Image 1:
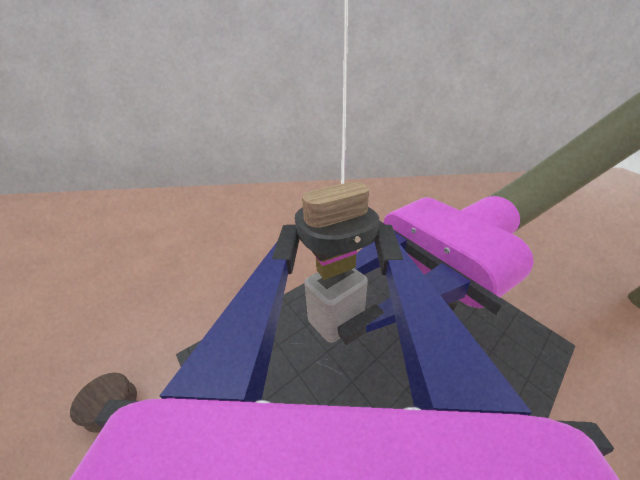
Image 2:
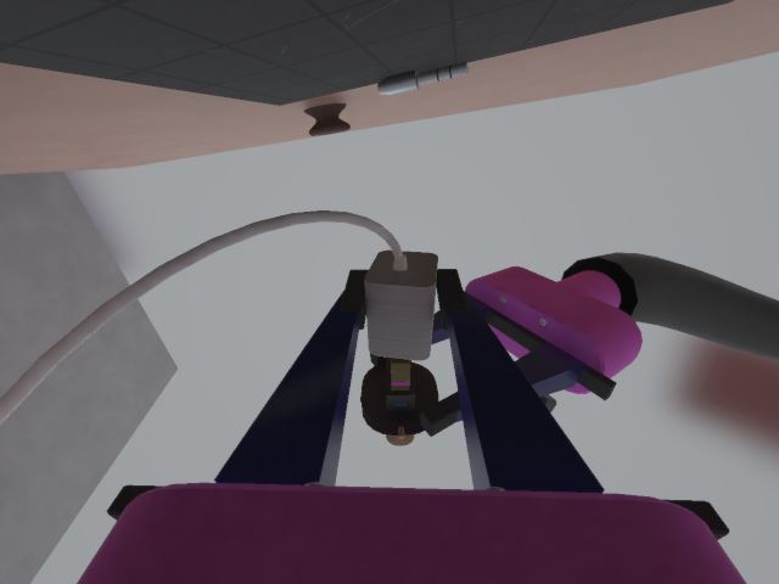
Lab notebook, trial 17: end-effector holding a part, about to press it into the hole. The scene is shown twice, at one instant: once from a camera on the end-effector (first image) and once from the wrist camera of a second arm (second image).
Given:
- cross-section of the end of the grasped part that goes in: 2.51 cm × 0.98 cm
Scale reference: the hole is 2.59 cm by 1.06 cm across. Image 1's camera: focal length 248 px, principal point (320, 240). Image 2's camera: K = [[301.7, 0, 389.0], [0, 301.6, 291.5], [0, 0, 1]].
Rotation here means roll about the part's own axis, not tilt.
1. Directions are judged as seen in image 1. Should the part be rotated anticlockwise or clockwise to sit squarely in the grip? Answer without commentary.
Clockwise
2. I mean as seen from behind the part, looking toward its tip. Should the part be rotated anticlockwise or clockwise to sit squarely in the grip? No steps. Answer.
Clockwise
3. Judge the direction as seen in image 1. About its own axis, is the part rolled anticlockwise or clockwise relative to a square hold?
Anticlockwise
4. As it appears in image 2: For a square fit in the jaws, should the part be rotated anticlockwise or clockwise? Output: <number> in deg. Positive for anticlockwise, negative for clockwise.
30.1
